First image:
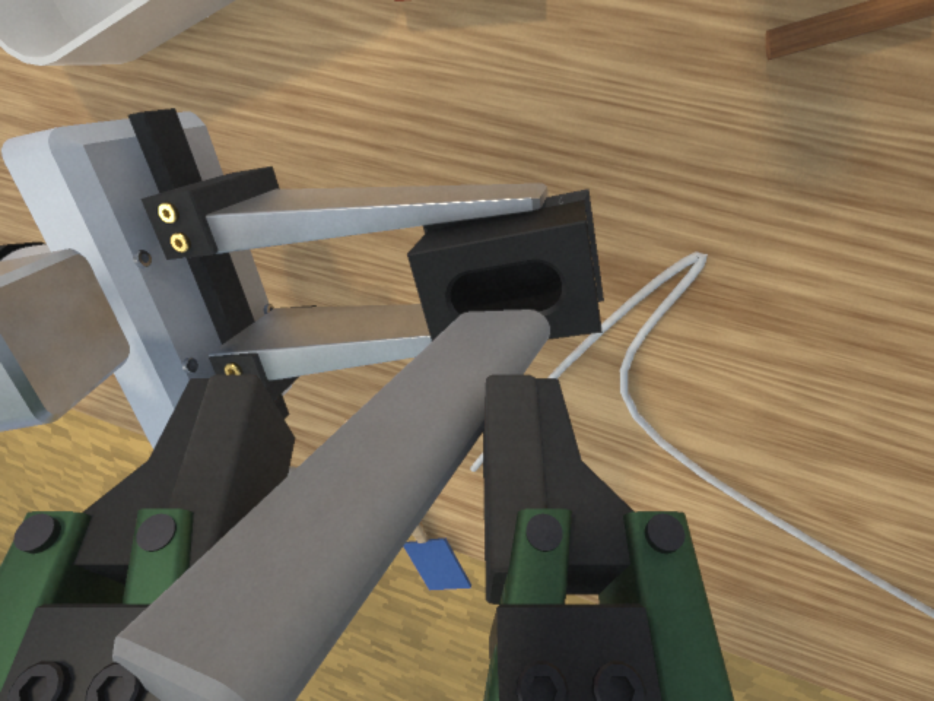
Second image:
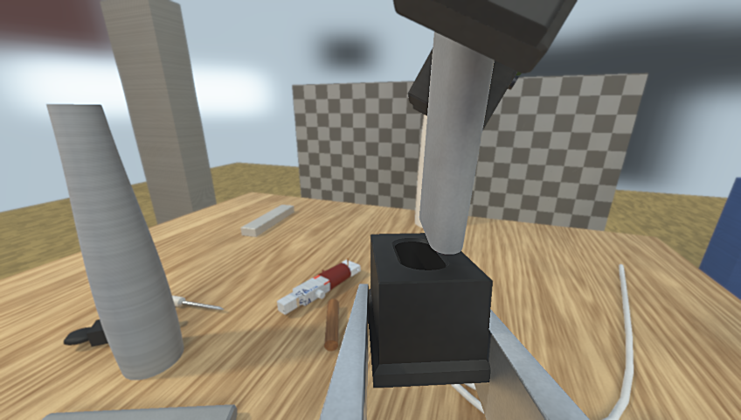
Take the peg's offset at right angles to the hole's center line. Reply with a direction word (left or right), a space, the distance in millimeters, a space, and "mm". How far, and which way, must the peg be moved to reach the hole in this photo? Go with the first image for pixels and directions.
left 2 mm
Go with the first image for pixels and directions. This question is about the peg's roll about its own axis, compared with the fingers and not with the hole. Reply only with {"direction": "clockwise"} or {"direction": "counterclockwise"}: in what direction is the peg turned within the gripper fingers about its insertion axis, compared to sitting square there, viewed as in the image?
{"direction": "counterclockwise"}
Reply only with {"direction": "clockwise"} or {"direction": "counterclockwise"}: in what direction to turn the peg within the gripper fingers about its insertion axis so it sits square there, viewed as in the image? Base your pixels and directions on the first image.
{"direction": "clockwise"}
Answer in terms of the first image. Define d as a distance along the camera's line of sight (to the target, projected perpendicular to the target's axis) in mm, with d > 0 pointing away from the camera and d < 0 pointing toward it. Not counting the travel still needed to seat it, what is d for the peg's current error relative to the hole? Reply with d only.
5
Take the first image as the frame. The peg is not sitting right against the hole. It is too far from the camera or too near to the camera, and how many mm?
Too far from the camera, by 5 mm.
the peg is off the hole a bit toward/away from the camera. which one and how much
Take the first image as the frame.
away, 5 mm
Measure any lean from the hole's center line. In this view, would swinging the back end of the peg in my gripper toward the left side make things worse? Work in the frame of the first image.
Yes
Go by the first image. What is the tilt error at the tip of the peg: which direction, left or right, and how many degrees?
Right, 14.7°
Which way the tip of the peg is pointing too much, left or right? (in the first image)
It points too much to the right.
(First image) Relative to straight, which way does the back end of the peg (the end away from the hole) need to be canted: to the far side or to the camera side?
Camera side
